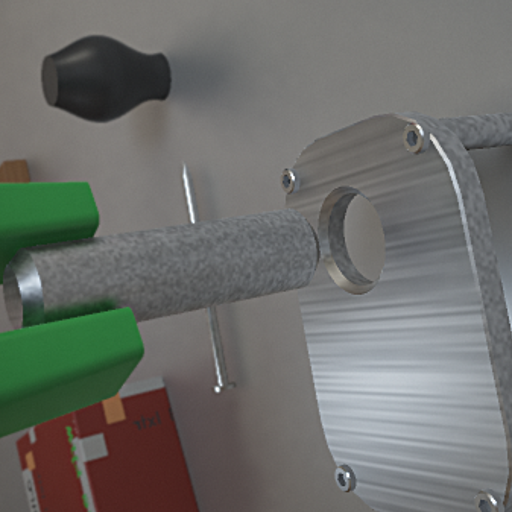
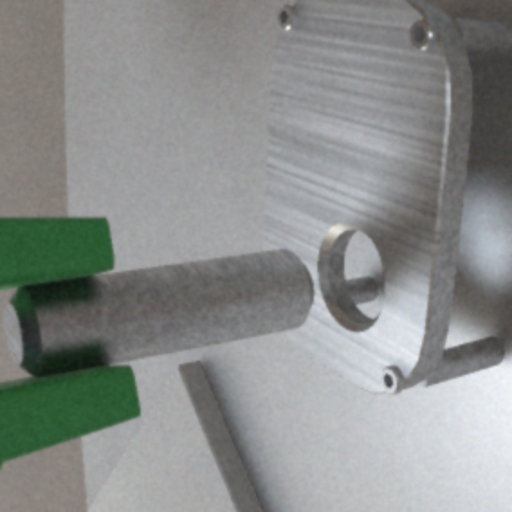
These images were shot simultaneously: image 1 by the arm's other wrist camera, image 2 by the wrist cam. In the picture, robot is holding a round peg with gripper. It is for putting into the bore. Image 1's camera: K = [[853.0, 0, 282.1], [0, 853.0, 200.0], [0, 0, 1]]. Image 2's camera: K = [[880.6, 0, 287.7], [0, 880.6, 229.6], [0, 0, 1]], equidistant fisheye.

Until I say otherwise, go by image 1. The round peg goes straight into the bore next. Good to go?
Yes. It's lined up and straight, so slide it straight in.
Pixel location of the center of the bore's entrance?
[349, 240]
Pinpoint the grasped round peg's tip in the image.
[304, 246]
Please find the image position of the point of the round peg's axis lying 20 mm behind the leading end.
[187, 267]
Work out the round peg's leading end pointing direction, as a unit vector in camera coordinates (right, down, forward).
[0.83, -0.12, 0.54]
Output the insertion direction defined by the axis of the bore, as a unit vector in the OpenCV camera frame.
[0.83, -0.11, 0.54]
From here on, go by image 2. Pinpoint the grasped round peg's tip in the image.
[298, 287]
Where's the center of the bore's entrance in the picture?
[349, 277]
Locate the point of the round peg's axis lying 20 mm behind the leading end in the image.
[180, 307]
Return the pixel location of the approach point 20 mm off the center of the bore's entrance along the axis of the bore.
[239, 297]
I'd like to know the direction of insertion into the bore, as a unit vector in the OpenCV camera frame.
[0.83, -0.11, 0.54]
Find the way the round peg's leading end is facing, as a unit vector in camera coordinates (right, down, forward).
[0.84, -0.11, 0.54]
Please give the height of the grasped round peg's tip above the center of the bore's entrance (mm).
9.2
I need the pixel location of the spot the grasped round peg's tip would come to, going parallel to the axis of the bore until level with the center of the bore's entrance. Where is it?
[347, 278]
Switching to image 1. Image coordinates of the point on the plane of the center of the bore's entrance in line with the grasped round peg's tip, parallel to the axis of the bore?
[351, 238]
